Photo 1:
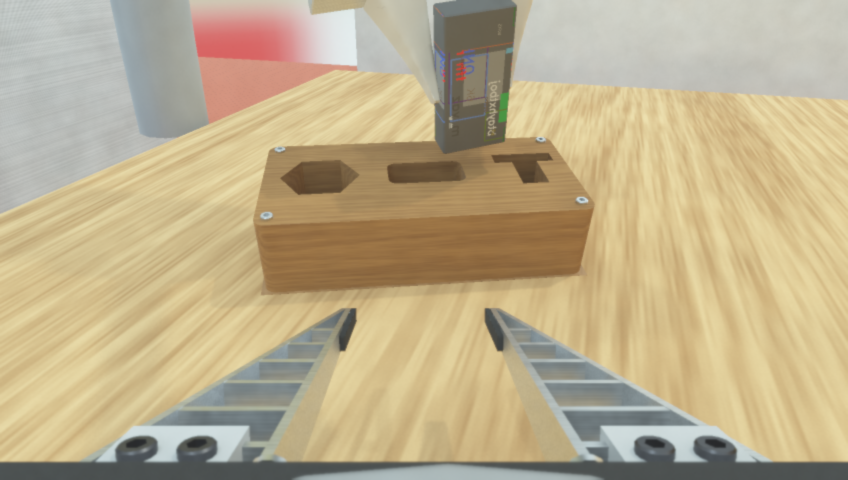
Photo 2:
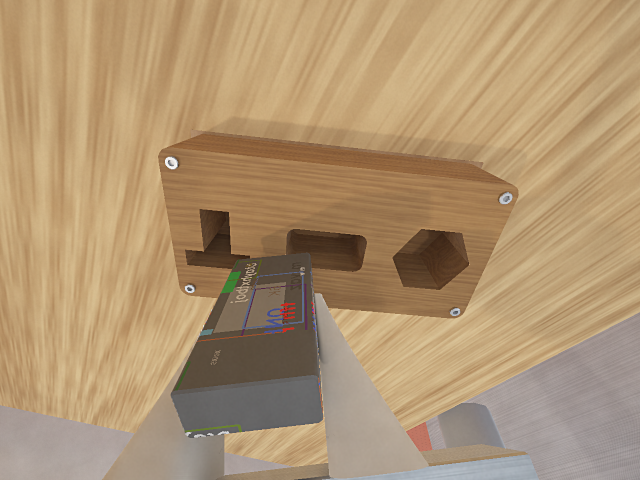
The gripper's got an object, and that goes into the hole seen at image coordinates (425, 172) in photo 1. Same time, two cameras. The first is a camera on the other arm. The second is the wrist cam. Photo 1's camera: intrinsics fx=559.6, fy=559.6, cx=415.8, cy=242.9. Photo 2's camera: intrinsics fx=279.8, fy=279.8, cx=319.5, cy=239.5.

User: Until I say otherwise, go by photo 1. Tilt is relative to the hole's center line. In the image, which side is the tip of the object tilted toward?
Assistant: Right
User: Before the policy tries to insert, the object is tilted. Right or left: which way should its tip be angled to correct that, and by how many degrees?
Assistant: Left, 2 degrees
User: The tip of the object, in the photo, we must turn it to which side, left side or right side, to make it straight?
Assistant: left
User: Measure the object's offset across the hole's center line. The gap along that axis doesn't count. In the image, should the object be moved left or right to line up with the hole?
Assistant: Left
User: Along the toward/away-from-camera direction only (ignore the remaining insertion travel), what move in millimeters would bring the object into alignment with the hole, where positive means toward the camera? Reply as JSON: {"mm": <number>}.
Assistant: {"mm": 7.5}
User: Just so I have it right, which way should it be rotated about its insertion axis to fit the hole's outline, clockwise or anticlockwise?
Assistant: Clockwise
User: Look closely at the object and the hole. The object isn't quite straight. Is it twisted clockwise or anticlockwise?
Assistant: anticlockwise
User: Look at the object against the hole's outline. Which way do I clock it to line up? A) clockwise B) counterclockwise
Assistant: A
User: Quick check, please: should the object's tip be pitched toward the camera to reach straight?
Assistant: Yes
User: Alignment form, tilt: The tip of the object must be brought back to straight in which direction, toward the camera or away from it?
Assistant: The tip must be brought back 8° toward the camera.
